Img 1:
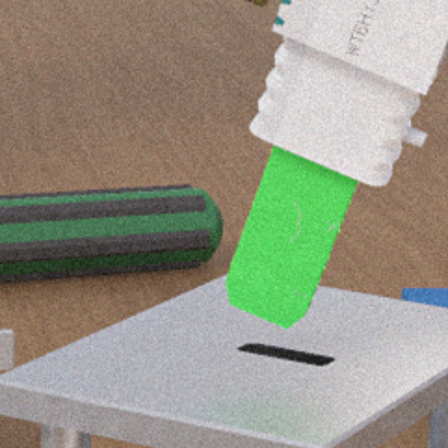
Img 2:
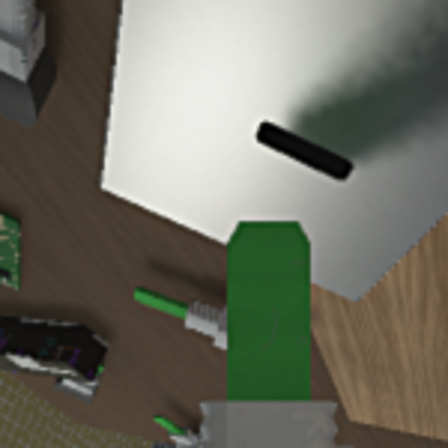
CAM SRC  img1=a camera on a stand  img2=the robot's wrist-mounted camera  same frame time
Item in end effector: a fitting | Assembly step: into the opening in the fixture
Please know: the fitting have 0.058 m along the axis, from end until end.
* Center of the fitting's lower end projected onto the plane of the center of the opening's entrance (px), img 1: (257, 367)
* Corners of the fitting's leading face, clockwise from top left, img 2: (238, 221), (298, 221), (298, 226), (239, 226)
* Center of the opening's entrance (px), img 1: (286, 354)
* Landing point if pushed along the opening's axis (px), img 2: (285, 180)
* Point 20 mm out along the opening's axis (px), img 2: (240, 325)
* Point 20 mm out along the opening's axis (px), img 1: (296, 162)
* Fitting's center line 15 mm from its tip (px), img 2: (268, 364)
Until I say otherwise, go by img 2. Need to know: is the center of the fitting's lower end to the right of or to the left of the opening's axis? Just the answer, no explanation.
Left
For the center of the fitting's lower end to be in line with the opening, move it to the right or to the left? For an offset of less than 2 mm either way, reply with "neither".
neither
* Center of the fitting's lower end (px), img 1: (260, 313)
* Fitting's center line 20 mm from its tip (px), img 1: (324, 142)
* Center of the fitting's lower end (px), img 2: (268, 223)
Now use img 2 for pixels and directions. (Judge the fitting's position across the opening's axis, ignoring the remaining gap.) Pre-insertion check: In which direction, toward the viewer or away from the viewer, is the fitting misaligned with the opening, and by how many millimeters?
Away from the viewer, 5.7 mm
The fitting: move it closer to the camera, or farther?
Closer
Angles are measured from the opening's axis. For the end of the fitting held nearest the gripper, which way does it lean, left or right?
right
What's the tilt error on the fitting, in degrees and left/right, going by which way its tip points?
20° left
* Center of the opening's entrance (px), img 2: (304, 152)
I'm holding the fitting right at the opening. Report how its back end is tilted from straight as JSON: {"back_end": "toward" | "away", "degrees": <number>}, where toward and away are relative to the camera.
{"back_end": "away", "degrees": 9}
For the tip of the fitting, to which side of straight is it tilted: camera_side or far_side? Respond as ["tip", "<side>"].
["tip", "camera_side"]
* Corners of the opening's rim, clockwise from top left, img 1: (236, 349), (251, 342), (336, 358), (322, 366)
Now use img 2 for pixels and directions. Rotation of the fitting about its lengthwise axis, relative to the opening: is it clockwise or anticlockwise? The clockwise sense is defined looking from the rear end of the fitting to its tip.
Anticlockwise
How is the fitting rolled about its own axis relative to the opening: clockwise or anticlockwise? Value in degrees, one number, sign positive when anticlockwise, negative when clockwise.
14
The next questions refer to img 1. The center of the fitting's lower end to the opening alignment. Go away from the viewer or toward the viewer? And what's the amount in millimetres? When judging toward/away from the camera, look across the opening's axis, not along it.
5.1 mm away
